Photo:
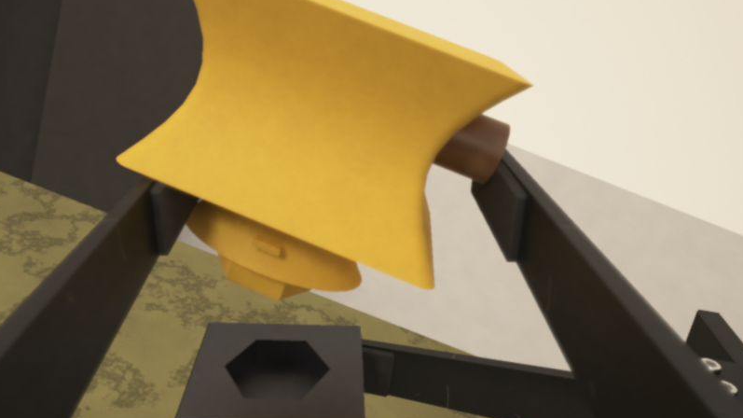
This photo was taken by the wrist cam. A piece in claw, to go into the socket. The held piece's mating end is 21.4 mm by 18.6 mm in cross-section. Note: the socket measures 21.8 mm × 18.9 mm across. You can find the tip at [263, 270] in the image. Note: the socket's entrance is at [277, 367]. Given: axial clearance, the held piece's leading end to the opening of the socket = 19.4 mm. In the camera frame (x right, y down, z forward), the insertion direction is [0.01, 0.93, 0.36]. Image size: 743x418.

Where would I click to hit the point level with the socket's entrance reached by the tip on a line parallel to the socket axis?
[266, 351]

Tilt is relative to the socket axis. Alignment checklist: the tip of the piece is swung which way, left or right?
left

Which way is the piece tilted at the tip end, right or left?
Left

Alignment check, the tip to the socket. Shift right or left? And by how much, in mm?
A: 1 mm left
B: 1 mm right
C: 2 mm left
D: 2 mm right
D

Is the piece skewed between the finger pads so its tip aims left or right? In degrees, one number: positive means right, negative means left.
-20.3

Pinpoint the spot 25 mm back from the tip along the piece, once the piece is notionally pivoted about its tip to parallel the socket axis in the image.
[258, 151]

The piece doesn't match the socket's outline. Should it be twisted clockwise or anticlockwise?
anticlockwise

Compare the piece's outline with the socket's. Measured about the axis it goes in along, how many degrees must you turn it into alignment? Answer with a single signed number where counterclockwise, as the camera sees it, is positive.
+7.5 degrees

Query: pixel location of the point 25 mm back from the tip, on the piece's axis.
[305, 158]

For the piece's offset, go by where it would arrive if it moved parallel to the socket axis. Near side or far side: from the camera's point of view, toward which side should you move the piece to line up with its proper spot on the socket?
Near side

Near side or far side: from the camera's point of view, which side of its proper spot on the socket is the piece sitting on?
Far side
